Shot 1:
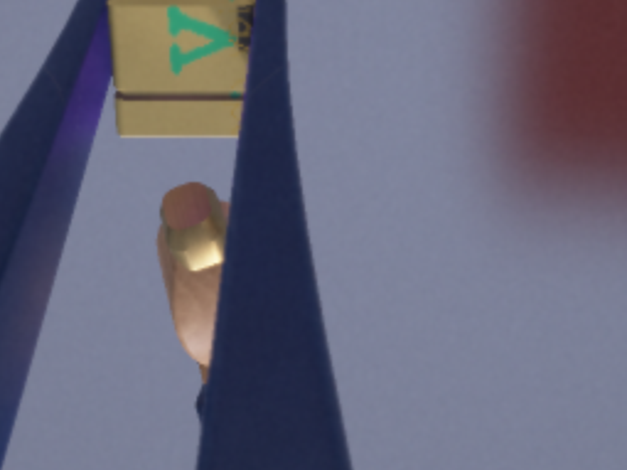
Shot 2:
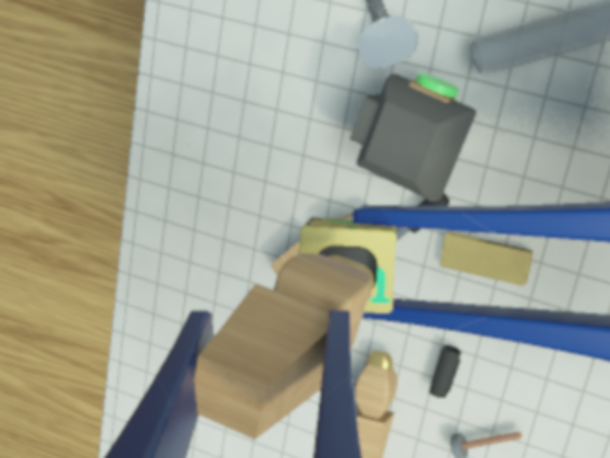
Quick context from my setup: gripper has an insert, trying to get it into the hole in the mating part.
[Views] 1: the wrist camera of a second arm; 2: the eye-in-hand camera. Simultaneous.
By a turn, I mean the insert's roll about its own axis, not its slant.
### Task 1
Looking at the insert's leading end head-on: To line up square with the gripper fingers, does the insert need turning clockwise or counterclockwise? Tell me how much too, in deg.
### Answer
clockwise, 16 degrees

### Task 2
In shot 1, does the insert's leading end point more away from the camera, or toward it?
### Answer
toward

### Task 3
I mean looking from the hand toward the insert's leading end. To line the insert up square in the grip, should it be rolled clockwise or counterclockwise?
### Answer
counterclockwise

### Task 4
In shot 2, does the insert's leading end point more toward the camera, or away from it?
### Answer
away
